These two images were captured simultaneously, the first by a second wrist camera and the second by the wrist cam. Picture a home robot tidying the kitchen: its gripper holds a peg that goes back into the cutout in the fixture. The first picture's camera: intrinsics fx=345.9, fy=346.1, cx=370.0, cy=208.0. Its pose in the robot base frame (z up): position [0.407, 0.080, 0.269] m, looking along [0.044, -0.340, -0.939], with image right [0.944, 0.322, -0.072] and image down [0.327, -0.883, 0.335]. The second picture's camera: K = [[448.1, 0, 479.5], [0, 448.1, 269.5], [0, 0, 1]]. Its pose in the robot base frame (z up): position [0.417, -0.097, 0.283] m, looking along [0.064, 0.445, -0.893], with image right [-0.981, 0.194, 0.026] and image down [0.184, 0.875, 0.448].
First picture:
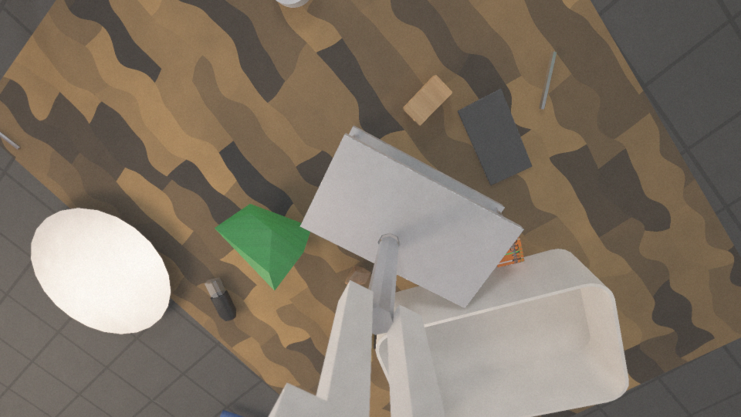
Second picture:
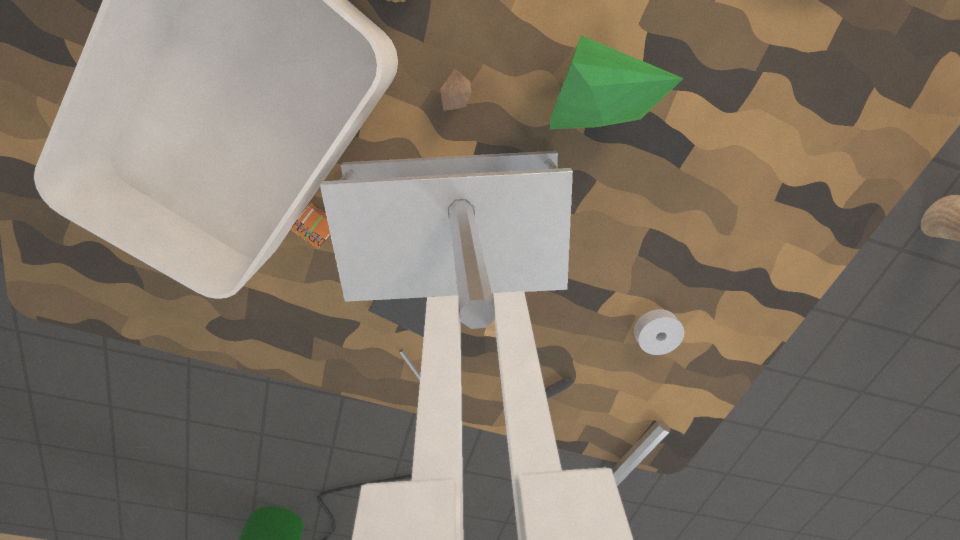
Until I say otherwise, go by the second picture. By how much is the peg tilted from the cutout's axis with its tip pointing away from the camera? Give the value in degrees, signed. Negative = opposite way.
-4

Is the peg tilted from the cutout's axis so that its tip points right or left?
left

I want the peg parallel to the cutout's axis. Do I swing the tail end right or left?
left
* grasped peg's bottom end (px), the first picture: (388, 245)
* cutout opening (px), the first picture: (389, 243)
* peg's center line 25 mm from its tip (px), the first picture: (386, 259)
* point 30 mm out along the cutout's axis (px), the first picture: (387, 264)
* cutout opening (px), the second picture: (461, 212)
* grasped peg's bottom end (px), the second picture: (460, 212)
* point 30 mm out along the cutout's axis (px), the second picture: (460, 232)
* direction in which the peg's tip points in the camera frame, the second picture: [-0.10, -0.51, 0.86]
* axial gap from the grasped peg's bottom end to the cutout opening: 2.3 mm
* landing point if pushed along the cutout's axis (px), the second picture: (460, 210)
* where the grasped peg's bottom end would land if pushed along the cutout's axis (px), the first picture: (388, 244)
